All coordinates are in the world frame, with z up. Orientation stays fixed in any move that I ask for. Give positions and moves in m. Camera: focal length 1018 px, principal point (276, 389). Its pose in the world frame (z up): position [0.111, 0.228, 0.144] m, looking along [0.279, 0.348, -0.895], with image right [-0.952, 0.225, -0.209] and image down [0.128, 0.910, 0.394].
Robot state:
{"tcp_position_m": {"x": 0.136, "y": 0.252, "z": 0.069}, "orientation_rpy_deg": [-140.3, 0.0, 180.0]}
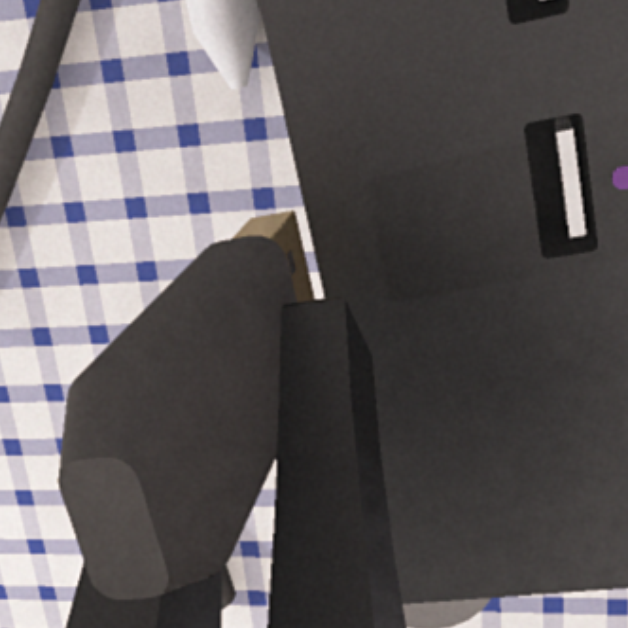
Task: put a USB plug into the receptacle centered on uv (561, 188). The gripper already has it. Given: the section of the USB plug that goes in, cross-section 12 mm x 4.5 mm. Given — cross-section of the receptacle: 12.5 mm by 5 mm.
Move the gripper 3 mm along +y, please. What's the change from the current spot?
{"x": 0.000, "y": 0.003, "z": 0.000}
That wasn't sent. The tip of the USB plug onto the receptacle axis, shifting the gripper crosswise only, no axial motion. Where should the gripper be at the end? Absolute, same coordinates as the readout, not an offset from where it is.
{"x": 0.111, "y": 0.249, "z": 0.069}
